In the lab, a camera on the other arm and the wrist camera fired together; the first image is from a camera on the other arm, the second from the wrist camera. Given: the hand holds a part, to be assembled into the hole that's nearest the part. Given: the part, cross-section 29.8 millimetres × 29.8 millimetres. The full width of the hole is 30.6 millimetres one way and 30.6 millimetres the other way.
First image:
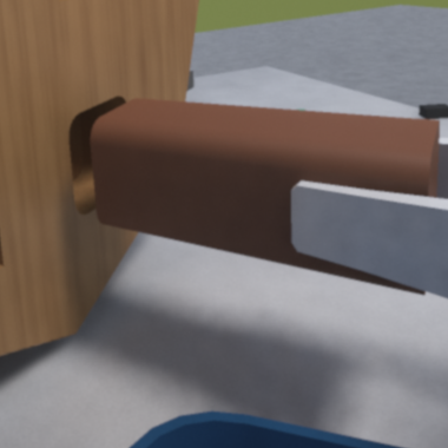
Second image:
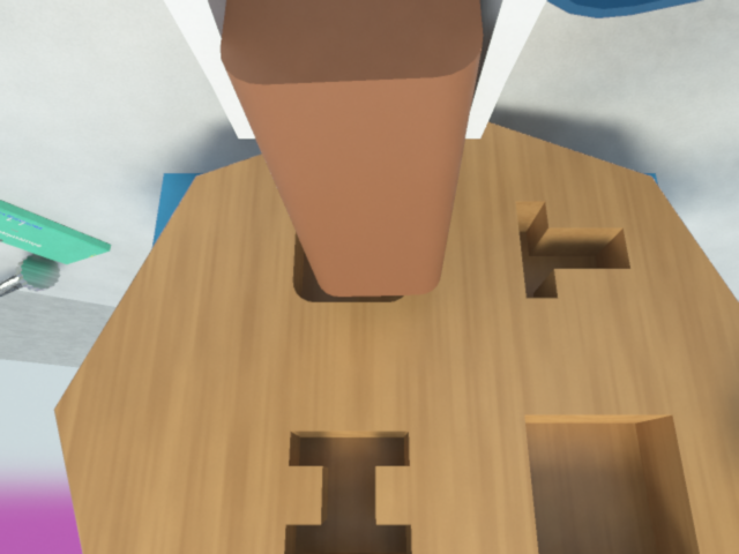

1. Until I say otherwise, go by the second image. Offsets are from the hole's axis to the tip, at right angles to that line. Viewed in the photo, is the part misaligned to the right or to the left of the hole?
Right

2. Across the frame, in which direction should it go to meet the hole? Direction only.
left

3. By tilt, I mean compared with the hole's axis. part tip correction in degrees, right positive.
-3

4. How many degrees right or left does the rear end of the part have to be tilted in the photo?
3° right.

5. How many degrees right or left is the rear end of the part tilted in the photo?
3° left.

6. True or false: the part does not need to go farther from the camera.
False

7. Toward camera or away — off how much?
2.6 mm toward the camera.
